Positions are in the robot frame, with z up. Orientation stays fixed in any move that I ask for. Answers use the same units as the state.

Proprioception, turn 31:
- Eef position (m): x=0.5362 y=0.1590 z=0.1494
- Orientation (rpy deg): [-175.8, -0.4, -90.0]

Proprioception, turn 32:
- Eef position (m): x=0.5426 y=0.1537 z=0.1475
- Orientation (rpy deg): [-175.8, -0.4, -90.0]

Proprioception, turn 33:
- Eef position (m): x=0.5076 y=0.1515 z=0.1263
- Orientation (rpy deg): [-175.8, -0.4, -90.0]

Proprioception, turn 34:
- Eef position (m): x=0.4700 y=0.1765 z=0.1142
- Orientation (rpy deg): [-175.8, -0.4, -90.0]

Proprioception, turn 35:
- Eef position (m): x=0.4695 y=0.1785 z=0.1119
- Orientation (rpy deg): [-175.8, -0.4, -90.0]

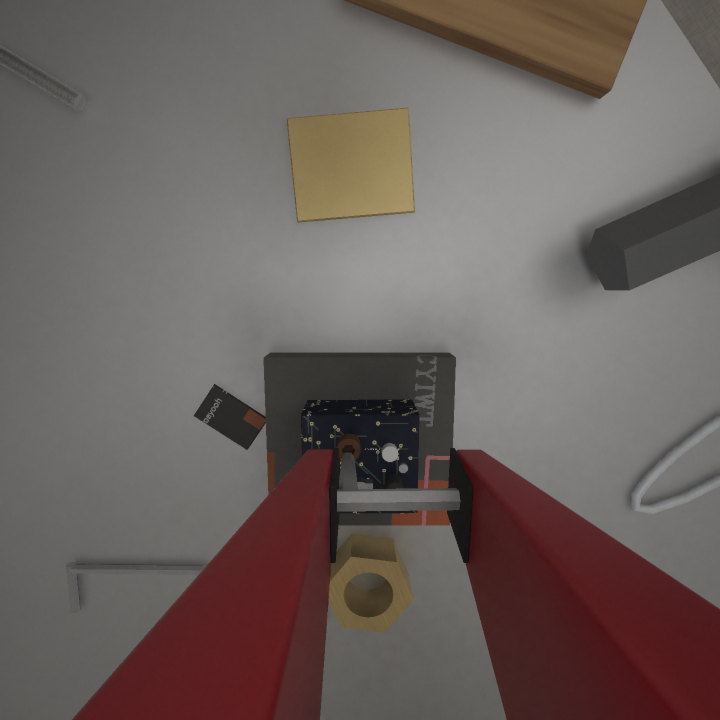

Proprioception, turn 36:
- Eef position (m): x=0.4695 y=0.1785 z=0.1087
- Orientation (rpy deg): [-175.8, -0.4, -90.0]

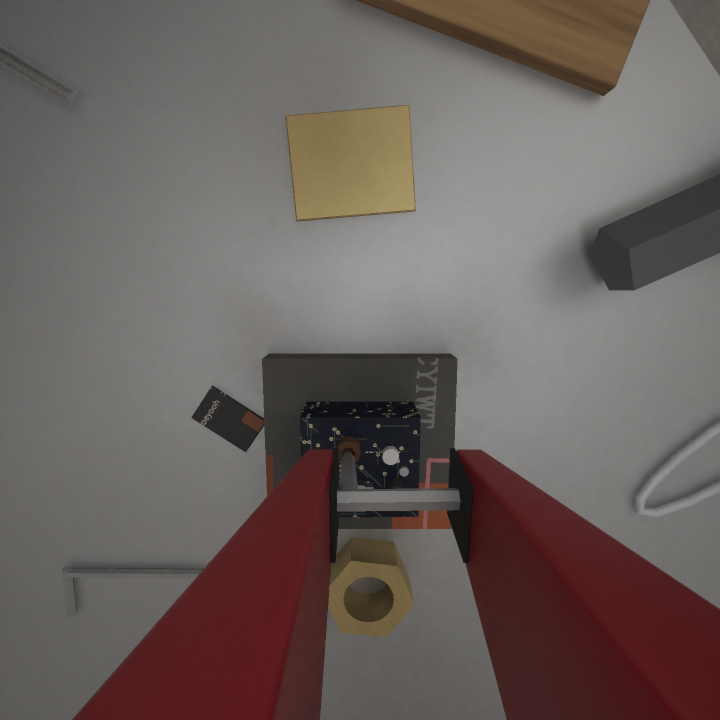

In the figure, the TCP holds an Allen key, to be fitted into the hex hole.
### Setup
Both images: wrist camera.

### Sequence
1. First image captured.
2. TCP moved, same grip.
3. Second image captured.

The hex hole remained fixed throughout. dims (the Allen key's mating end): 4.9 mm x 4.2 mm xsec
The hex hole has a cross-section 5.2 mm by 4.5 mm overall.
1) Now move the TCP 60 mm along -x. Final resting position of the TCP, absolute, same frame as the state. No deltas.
x=0.4095 y=0.1785 z=0.1087
